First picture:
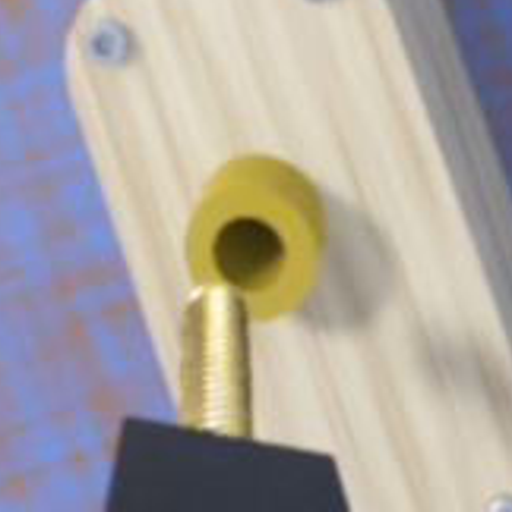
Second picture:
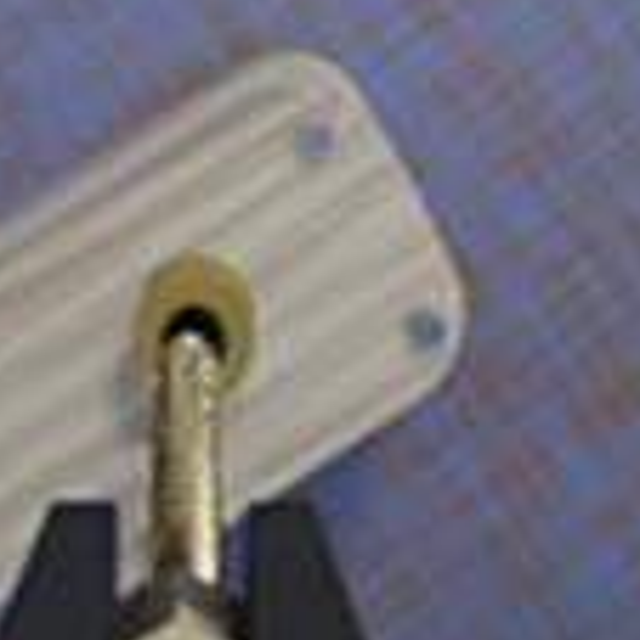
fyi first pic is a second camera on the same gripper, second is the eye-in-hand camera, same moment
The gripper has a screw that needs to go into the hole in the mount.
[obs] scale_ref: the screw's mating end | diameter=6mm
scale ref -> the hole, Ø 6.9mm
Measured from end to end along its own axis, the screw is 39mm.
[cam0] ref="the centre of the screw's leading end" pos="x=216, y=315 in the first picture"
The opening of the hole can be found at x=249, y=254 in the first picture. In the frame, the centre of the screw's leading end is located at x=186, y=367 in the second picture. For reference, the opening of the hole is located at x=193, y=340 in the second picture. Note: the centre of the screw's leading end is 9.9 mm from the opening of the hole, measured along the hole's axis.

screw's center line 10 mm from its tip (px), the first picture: x=216, y=386
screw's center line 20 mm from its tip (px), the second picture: x=183, y=507
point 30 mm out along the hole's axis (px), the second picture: x=190, y=473
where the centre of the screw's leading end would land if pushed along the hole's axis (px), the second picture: x=187, y=329
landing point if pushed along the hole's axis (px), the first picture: x=237, y=258
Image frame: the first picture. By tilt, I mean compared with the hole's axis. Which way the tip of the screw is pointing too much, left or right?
It points too much to the left.
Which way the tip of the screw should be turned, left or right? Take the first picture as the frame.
It should be turned to the right.
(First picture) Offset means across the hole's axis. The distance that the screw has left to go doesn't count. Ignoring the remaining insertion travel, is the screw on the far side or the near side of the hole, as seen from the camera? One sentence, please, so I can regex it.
It is on the far side.
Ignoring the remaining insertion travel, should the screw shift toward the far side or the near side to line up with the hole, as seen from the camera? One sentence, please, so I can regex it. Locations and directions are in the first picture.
It should shift toward the near side.
